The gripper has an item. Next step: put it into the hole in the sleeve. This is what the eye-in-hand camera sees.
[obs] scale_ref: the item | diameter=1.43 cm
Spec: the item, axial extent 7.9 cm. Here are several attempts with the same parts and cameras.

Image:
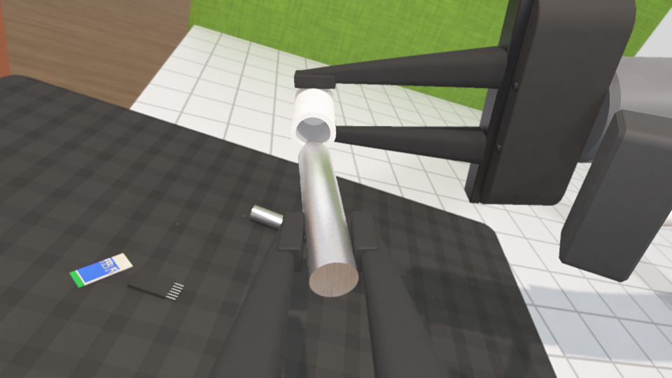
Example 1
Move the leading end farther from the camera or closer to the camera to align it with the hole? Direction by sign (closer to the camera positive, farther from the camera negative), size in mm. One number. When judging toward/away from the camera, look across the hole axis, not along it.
4
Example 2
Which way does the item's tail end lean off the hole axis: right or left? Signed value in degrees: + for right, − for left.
5
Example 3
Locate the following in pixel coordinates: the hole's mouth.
(313, 133)
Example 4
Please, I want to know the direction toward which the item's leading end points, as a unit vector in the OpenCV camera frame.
[-0.13, -0.56, 0.82]

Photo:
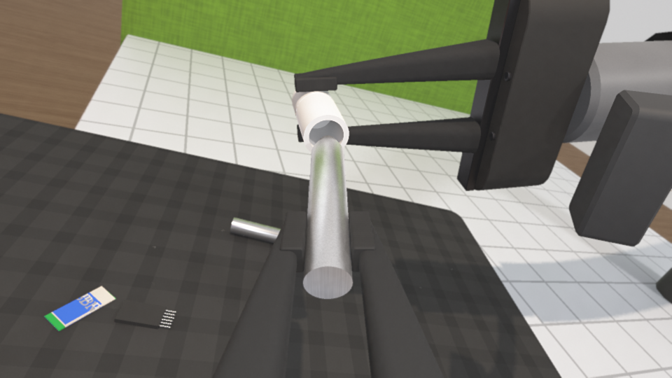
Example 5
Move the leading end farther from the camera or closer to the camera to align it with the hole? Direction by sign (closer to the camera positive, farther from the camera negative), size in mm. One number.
2
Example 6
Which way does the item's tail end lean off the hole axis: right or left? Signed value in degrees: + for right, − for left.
-11
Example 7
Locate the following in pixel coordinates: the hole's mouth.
(326, 136)
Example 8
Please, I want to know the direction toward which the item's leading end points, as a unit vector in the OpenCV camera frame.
[-0.02, -0.59, 0.81]

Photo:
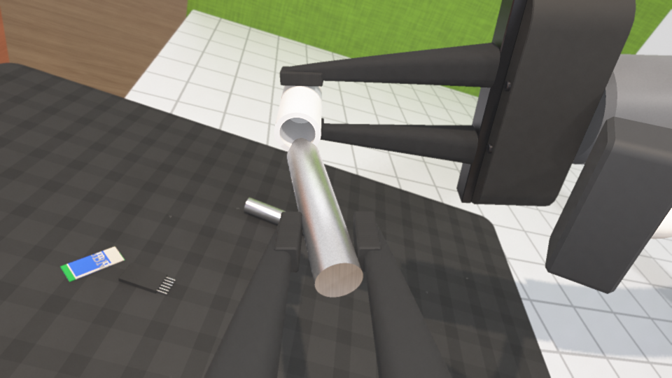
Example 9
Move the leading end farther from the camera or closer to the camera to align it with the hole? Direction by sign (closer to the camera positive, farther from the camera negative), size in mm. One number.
4
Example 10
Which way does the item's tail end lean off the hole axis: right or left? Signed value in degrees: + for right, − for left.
11
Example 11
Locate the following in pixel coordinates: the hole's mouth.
(297, 133)
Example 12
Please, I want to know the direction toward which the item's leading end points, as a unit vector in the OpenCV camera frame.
[-0.22, -0.57, 0.80]
